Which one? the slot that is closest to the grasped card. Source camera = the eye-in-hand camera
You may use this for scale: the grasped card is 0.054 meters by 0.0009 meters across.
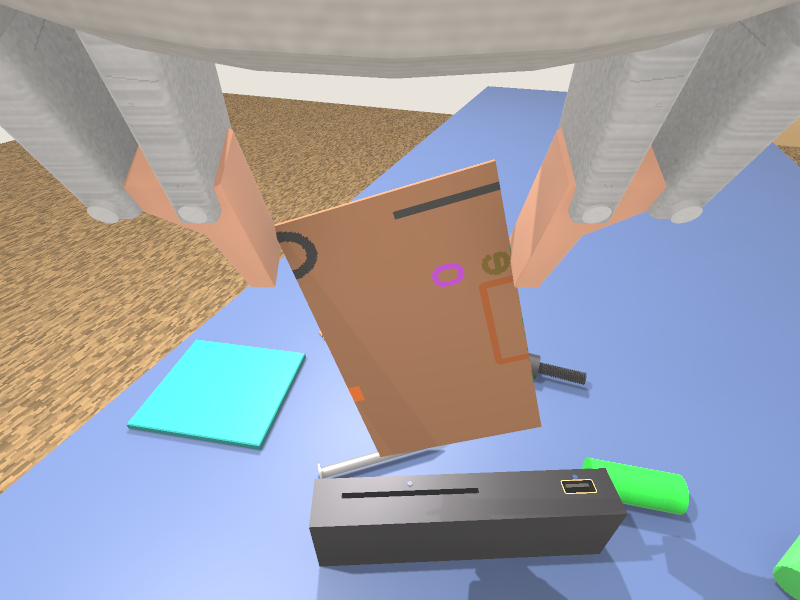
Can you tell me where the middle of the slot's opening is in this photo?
(410, 493)
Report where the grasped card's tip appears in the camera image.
(458, 441)
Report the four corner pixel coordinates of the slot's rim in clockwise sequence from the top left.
(342, 493), (477, 487), (478, 493), (341, 498)
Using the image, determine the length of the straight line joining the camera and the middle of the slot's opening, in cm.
18.4 cm
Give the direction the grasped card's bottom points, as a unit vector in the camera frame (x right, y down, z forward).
[0.29, 0.83, 0.48]
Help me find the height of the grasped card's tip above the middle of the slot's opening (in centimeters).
4.27 cm
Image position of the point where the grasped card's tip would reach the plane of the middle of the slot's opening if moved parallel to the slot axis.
(448, 506)
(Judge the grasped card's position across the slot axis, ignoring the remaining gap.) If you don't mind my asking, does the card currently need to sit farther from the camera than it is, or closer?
farther
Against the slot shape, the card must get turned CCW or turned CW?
CCW
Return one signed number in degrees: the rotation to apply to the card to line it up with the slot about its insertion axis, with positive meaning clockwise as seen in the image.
-2.3
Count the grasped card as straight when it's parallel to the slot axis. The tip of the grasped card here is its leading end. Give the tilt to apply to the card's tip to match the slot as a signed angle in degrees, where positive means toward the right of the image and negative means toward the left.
-17.7°
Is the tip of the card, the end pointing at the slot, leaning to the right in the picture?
Yes
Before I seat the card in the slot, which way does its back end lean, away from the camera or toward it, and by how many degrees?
Away from the camera, by 4.1 degrees.
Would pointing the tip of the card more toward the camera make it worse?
Yes
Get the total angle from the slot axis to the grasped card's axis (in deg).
18.1°
